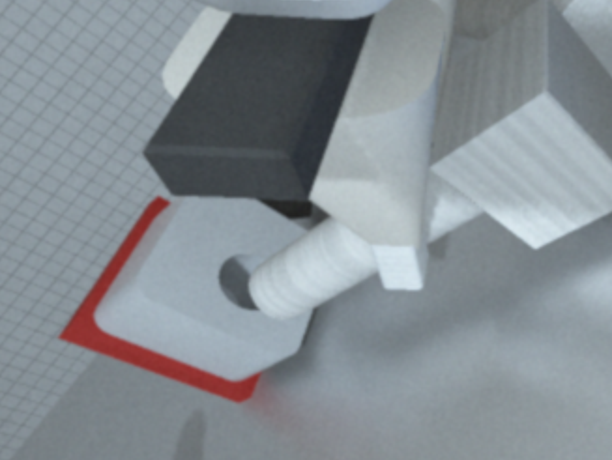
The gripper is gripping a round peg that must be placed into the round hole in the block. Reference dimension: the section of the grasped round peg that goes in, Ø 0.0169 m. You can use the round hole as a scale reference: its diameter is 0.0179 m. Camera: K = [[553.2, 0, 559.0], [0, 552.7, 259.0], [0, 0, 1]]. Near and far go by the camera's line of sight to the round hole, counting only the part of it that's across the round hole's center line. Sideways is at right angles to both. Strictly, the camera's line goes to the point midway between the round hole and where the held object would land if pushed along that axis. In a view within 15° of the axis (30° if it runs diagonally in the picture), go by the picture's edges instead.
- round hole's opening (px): [250, 281]
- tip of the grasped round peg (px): [281, 289]
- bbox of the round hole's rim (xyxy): [218, 253, 280, 310]
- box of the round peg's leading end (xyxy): [249, 260, 310, 319]
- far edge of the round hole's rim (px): [272, 268]
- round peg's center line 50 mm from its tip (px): [405, 212]
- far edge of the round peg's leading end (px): [303, 274]
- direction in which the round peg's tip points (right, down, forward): [-0.80, 0.37, 0.48]
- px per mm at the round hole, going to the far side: 3.1
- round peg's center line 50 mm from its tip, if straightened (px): [405, 212]
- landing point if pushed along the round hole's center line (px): [243, 313]
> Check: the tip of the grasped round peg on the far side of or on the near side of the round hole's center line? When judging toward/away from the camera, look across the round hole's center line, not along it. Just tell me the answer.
near side
